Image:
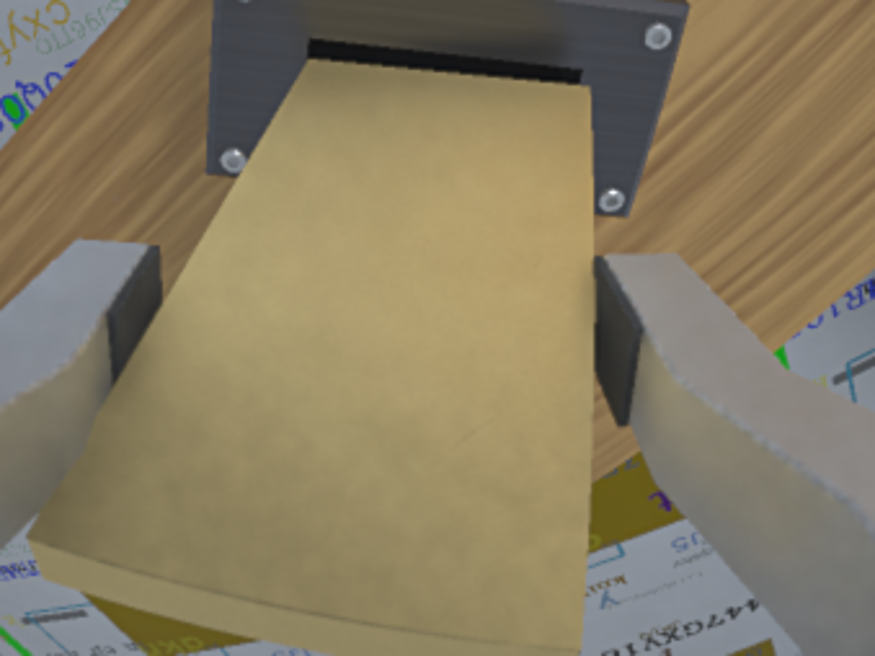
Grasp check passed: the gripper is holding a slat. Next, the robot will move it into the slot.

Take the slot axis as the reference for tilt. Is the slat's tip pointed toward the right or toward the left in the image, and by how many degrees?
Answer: Toward the right, 10°
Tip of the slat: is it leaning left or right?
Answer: Right.
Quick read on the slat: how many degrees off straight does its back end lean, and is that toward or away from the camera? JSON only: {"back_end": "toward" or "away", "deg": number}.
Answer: {"back_end": "toward", "deg": 2}
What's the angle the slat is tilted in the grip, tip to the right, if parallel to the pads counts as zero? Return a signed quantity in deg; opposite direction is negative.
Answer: +10
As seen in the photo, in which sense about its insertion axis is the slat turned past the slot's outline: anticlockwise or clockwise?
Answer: anticlockwise
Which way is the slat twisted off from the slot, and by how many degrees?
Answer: Counterclockwise, 6°
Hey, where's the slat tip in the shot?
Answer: [446, 91]
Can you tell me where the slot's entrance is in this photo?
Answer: [444, 74]
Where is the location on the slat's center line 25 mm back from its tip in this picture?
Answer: [424, 172]
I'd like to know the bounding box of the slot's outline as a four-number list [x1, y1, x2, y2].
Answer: [304, 37, 583, 108]
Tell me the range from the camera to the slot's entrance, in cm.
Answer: 15.7 cm
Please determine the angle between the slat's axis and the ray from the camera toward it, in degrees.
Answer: 28
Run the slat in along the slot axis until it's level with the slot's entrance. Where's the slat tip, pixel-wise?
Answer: [444, 74]
